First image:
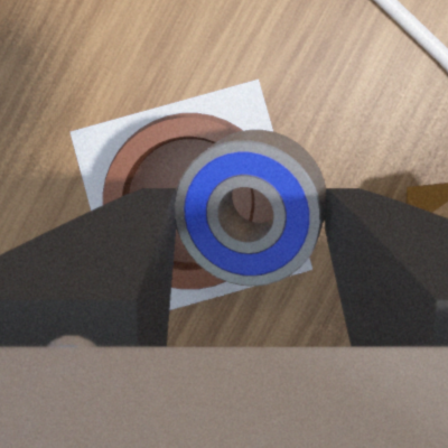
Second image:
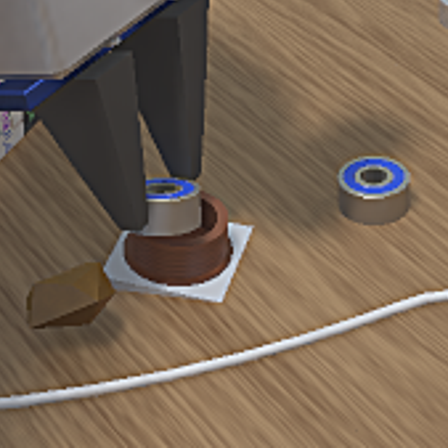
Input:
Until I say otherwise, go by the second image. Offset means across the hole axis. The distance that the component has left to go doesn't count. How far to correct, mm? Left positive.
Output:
-5.4 mm
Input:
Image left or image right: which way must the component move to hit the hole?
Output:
Image right
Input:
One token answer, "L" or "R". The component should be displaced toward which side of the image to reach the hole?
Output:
R
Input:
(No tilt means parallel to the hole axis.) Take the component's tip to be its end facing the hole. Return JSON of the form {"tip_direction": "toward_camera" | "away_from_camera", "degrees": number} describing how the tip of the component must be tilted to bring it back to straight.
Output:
{"tip_direction": "away_from_camera", "degrees": 18}
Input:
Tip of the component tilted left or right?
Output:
Right
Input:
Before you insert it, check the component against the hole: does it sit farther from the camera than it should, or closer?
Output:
Closer
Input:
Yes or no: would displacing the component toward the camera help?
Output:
No
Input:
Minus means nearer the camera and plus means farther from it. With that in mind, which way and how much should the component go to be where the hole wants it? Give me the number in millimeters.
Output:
+11.4 mm
